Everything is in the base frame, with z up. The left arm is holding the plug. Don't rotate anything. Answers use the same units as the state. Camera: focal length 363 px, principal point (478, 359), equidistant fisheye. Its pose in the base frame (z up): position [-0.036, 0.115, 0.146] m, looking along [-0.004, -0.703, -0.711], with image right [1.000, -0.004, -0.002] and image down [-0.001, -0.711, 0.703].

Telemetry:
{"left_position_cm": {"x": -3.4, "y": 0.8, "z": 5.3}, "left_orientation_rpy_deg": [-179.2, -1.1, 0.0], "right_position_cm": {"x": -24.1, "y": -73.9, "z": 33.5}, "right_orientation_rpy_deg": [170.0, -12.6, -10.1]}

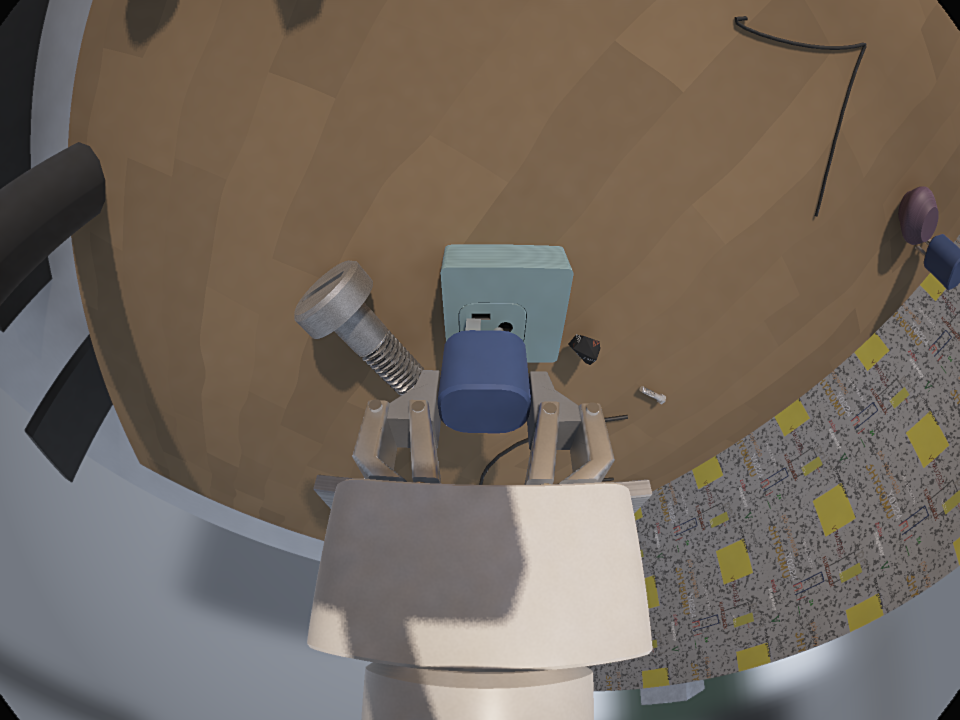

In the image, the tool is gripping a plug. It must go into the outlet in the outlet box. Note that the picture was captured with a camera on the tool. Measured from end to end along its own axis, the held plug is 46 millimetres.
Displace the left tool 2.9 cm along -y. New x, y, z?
{"x": -3.4, "y": -2.1, "z": 5.3}
